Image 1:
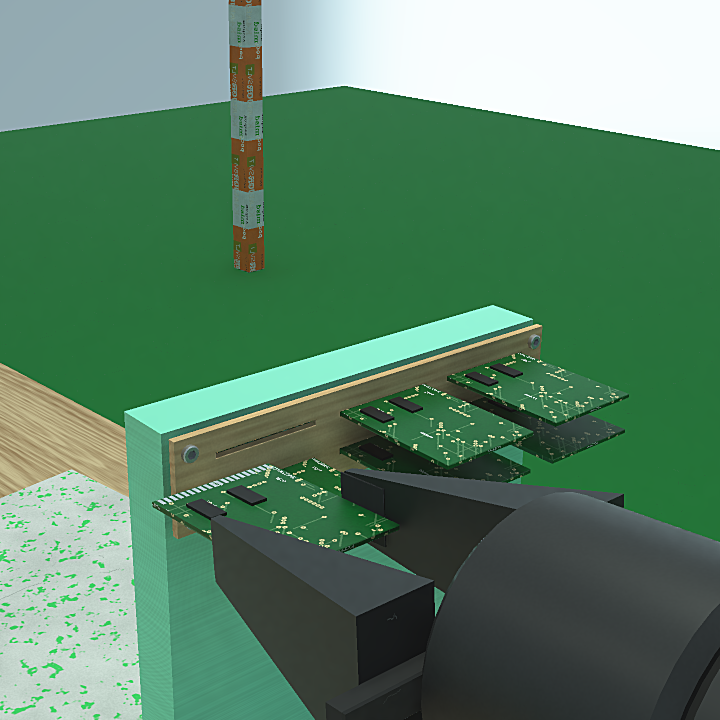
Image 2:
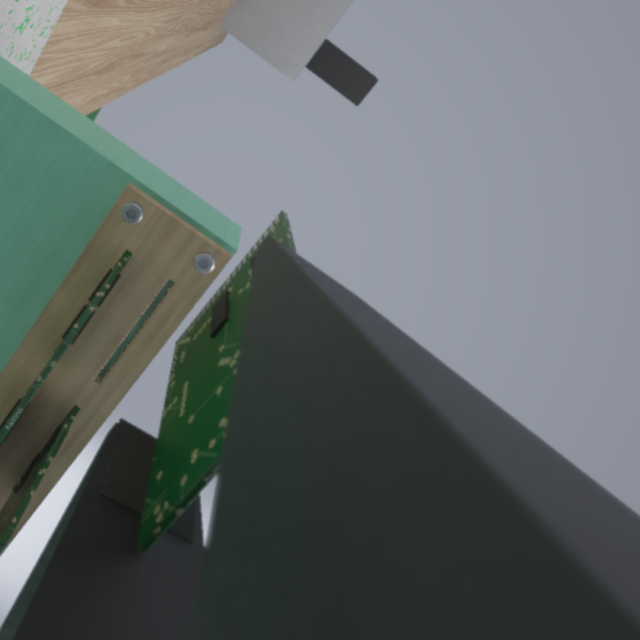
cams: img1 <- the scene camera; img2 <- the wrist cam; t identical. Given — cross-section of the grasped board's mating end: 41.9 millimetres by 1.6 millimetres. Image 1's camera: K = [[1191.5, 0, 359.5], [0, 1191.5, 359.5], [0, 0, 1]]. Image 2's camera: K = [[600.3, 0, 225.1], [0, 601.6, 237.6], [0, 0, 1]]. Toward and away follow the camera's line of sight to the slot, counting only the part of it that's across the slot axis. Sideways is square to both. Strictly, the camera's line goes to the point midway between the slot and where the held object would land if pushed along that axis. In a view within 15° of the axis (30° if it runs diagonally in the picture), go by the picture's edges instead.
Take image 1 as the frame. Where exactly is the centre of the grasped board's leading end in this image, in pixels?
(212, 484)
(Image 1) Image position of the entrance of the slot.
(267, 438)
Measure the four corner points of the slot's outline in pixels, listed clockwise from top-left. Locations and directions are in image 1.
(216, 453), (315, 420), (315, 425), (216, 458)
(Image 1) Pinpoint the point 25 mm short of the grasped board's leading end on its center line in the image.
(261, 509)
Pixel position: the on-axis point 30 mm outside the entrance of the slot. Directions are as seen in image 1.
(323, 469)
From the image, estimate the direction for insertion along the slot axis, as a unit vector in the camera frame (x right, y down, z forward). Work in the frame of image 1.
[-0.65, -0.29, 0.70]
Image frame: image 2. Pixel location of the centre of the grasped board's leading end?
(229, 280)
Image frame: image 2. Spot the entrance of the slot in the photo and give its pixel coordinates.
(132, 333)
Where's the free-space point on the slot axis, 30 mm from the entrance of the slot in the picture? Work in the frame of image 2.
(105, 388)
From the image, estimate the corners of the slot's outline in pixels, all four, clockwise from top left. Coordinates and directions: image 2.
(169, 278), (174, 282), (99, 383), (93, 380)
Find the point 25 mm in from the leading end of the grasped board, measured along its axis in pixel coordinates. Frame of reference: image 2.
(227, 334)
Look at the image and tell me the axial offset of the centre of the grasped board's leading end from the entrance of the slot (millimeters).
29
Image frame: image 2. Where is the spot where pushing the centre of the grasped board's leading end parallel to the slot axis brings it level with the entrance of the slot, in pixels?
(236, 241)
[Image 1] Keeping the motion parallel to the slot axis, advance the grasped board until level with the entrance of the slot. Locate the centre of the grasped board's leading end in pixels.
(160, 451)
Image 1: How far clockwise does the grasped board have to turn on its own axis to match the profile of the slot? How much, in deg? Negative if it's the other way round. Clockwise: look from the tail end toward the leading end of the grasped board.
-1
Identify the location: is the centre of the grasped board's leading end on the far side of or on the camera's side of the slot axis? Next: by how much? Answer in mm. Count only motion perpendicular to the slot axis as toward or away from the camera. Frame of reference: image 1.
37 mm to the camera's side
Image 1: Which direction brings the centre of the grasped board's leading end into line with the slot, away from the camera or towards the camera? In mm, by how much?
37 mm away
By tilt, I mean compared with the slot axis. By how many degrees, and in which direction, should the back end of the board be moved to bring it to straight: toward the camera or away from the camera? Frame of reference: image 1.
3°, away from the camera
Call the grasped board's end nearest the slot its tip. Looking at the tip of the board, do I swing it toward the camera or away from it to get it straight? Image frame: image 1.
Toward
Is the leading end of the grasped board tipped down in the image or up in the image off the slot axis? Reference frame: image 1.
Down
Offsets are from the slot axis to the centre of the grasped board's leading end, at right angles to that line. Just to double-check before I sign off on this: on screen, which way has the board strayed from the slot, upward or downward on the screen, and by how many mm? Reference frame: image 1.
Downward, 21 mm
